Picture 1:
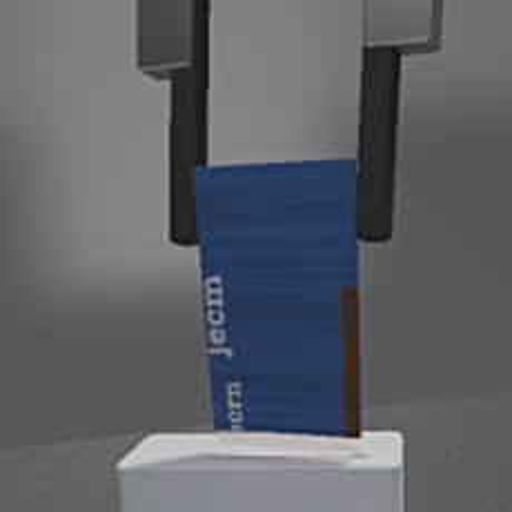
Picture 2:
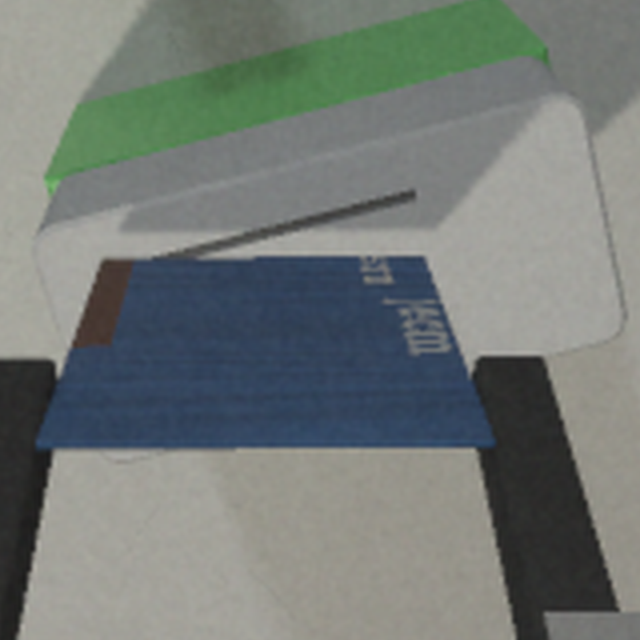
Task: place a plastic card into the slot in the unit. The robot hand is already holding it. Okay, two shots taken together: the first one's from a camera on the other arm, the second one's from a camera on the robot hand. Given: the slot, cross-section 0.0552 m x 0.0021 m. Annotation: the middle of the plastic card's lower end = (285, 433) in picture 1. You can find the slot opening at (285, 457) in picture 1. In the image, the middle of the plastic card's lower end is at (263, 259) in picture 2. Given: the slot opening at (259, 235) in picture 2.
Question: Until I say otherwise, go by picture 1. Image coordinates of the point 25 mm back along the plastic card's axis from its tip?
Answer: (281, 361)
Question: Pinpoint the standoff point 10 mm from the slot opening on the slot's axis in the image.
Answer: (284, 428)
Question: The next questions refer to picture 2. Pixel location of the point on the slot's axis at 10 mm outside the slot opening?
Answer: (260, 252)
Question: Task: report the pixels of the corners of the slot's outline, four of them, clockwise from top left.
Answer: (105, 269), (413, 189), (415, 200), (108, 280)
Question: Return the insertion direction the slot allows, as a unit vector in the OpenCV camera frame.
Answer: [-0.02, -0.33, 0.94]
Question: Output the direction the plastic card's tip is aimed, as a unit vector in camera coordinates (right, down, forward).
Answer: [-0.01, -0.29, 0.96]
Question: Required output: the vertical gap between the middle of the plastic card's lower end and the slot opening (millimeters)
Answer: 7.7
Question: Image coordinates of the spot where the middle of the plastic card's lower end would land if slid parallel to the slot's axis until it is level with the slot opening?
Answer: (262, 246)
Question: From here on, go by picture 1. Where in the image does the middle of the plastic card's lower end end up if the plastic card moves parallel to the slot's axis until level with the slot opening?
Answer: (286, 455)
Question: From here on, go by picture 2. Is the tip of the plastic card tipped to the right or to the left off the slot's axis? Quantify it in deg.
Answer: 1° right
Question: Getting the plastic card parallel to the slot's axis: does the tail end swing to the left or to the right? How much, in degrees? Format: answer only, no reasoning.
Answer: 1° right
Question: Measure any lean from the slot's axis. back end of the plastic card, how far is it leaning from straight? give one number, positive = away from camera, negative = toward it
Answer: -3°
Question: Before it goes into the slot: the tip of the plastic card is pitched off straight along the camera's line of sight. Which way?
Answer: Away from the lens
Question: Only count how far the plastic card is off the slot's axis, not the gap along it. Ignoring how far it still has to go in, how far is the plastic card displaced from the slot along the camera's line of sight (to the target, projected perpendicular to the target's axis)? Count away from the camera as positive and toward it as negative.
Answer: +2.0 mm
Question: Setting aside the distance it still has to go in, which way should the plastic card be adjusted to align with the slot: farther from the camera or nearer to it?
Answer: Nearer
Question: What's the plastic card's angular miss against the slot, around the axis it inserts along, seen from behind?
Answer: 15 degrees clockwise
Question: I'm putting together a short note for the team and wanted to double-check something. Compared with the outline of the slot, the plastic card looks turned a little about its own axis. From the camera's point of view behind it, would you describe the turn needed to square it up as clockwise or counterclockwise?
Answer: Counterclockwise
